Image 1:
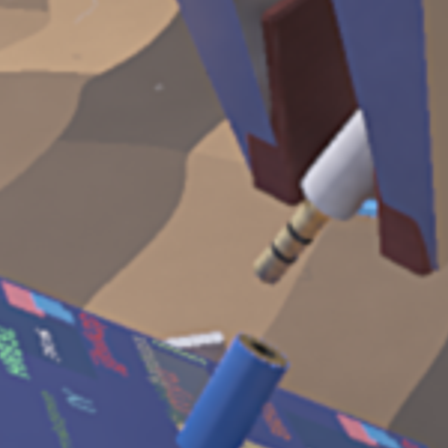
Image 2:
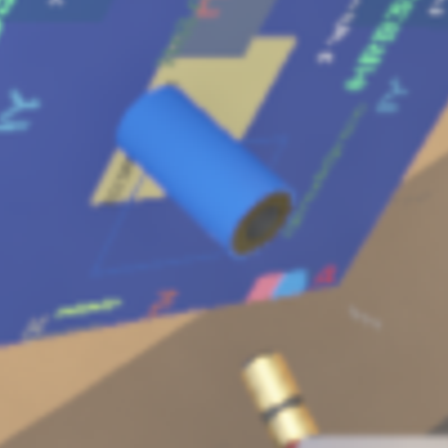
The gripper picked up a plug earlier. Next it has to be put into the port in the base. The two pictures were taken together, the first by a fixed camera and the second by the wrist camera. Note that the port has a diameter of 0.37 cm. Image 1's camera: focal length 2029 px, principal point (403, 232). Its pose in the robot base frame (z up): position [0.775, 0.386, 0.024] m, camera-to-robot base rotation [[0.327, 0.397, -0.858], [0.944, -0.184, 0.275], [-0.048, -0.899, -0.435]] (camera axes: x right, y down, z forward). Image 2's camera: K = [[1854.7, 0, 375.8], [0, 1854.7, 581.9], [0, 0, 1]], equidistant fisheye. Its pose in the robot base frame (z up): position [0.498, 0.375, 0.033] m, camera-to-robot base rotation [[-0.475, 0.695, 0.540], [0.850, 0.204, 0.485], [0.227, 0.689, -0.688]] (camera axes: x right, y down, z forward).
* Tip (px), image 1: (263, 276)
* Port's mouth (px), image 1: (263, 350)
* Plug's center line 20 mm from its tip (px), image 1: (358, 161)
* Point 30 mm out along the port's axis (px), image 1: (386, 140)
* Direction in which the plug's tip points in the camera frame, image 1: [-0.56, 0.65, 0.51]
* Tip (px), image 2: (258, 359)
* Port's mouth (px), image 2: (262, 222)
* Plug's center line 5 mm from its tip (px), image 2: (284, 414)
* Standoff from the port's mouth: 10.2 mm
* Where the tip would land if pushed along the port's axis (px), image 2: (177, 279)
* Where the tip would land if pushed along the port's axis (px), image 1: (221, 348)

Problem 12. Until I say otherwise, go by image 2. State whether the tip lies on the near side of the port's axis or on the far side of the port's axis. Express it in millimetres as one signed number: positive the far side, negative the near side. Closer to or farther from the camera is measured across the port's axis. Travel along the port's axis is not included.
-3.9

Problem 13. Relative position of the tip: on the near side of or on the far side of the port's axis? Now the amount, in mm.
Near side, 3.9 mm

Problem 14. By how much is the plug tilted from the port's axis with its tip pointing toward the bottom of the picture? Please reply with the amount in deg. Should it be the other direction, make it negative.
-19

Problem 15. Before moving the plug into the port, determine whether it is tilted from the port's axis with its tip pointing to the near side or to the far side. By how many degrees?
Near side, 10°

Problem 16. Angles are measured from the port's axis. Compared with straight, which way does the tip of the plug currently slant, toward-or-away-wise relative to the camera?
Toward the camera
